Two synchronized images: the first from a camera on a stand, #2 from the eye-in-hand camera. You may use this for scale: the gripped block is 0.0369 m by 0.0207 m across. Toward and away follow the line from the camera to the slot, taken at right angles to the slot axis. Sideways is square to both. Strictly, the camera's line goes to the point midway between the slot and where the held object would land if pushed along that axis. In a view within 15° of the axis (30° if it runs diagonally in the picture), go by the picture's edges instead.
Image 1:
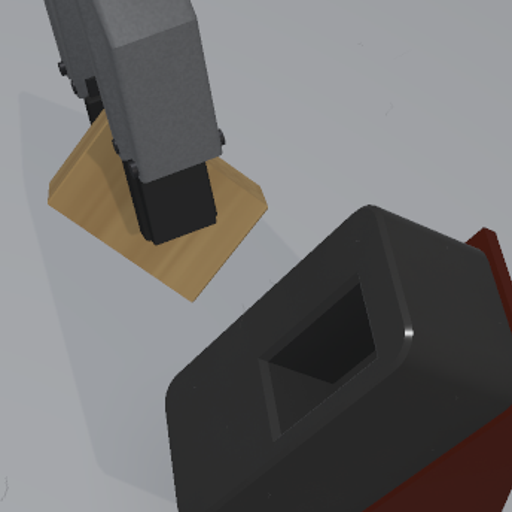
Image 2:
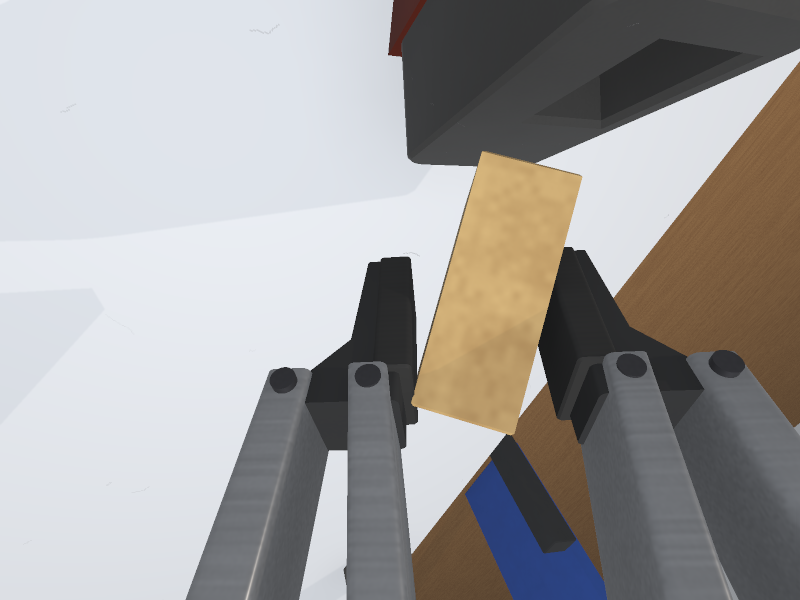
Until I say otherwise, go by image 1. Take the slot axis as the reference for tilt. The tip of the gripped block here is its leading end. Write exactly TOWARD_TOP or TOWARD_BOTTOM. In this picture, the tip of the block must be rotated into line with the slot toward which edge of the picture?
TOWARD_TOP

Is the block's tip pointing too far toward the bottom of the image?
Yes

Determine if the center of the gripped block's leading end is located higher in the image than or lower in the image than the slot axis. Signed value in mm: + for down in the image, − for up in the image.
-22.6

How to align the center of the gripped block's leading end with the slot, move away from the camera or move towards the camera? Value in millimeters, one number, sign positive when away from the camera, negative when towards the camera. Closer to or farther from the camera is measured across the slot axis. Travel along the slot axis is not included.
-26.1

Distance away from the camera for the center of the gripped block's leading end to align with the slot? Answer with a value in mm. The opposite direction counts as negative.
-26.1

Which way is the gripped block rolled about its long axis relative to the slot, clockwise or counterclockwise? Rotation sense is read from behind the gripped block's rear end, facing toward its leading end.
counterclockwise

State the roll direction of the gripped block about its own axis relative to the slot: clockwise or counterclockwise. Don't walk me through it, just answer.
counterclockwise

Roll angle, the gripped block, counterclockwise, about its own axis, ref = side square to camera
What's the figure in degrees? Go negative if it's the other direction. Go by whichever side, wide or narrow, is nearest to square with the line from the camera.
-12

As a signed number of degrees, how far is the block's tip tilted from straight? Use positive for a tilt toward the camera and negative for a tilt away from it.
+15°

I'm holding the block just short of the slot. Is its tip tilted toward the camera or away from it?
Toward the camera.
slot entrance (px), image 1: (314, 357)
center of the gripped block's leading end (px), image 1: (227, 244)
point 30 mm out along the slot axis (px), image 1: (233, 329)
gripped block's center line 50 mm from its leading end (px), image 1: (93, 151)
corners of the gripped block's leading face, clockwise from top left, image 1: (260, 189), (268, 208), (194, 301), (189, 278)
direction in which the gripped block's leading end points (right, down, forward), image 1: [0.82, 0.54, 0.19]
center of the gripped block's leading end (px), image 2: (513, 191)
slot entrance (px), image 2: (623, 94)
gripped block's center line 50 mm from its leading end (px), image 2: (458, 390)
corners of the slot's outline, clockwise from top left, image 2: (529, 121), (658, 45), (747, 59), (601, 126)
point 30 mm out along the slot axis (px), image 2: (626, 208)
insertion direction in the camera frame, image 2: [-0.05, -1.00, -0.05]
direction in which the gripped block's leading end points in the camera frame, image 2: [0.28, -0.96, 0.06]
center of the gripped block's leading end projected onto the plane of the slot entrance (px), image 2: (509, 84)
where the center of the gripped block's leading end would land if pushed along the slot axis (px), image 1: (294, 270)

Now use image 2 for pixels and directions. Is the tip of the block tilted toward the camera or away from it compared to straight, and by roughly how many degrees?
Away from the camera, 14°

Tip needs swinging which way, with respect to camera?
Toward the camera.
